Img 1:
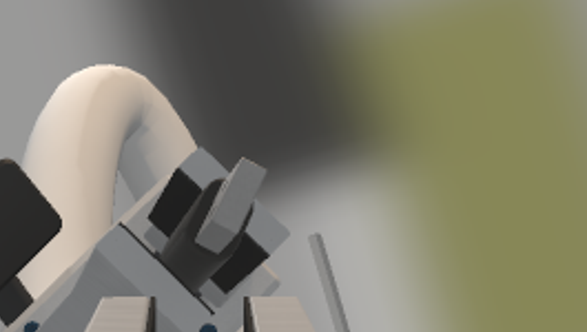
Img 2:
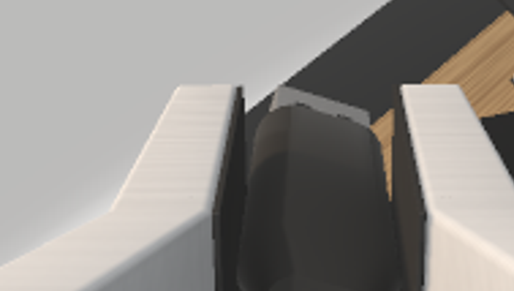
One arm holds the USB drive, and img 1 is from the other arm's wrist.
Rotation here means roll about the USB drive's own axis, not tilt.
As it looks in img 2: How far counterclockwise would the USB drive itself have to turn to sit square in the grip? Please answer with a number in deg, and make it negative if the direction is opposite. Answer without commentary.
+18
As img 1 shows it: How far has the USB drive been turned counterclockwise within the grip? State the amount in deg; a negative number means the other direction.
+18
